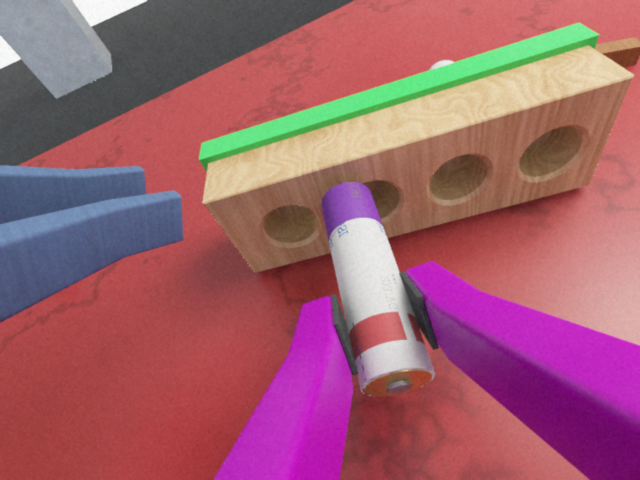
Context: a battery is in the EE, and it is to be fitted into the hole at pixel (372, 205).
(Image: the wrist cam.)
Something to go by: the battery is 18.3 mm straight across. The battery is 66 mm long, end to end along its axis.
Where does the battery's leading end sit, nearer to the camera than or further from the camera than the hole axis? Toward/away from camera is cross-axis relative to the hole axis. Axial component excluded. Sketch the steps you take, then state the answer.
Tip at (346, 201), hole at (372, 205)
Gap along the axis ≈ 2.9 mm
Pushed straight in, it lands at (345, 195)
Its miss has a component of 16.8 px nearer to the camera
Scale that way ≈ 1.94 px/mm
Offset = 16.8 / 1.94 = 8.7 mm
So: Nearer
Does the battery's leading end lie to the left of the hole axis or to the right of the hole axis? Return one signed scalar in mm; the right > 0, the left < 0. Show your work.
Tip at (346, 201), hole at (372, 205)
Gap along the axis ≈ 2.9 mm
Pushed straight in, it lands at (345, 195)
Its miss has a component of 24.3 px to the left
Scale that way ≈ 2.72 px/mm
Offset = 24.3 / 2.72 = 8.9 mm
So: -8.9
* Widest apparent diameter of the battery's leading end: 51 px
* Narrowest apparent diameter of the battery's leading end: 36 px
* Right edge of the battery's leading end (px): (371, 193)
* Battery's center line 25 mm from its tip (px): (361, 255)
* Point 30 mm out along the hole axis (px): (392, 268)
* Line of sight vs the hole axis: 46 degrees
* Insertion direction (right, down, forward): [-0.11, -0.75, 0.65]
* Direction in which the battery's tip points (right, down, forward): [-0.14, -0.75, 0.65]
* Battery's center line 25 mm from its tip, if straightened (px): (359, 255)
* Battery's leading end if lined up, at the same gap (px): (374, 210)
